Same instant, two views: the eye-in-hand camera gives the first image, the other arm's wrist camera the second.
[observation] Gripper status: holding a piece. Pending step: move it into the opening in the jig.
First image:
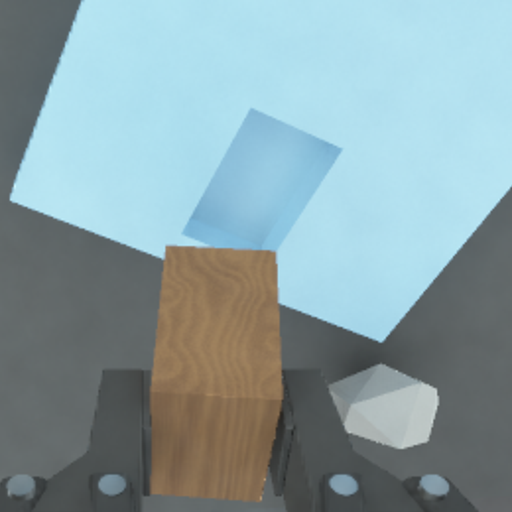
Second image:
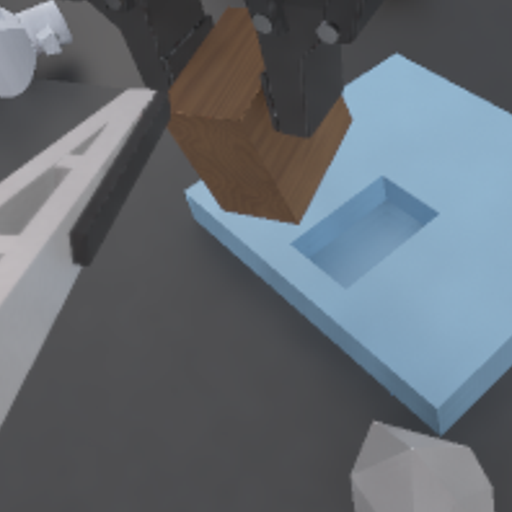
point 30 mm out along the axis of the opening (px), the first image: [273, 257]
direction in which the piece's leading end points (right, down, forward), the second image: [0.23, 0.67, 0.71]
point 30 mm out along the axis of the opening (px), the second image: [350, 155]
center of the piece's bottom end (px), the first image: [215, 306]
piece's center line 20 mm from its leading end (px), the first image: [213, 372]
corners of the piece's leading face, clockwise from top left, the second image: [281, 111], [353, 120], [299, 225], [222, 211]

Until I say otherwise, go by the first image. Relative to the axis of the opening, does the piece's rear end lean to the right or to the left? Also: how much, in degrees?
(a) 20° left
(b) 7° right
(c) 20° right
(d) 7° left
d
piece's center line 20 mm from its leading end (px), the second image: [263, 115]
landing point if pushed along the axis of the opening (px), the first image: [206, 231]

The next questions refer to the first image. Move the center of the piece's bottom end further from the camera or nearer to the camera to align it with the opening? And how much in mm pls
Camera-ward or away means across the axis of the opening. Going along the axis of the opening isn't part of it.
8.1 mm nearer

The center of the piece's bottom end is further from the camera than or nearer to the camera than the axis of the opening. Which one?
further
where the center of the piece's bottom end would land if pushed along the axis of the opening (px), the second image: [311, 246]
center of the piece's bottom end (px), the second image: [289, 164]
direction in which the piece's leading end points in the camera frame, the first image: [0.09, -0.75, 0.66]

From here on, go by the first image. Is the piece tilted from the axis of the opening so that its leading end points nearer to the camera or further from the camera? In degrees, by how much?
8° nearer

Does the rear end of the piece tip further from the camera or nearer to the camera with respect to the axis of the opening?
further

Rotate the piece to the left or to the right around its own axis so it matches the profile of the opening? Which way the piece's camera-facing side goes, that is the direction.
right

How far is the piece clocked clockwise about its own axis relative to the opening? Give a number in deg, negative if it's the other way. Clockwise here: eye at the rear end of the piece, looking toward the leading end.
-24
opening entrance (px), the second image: [365, 228]
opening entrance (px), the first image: [258, 193]
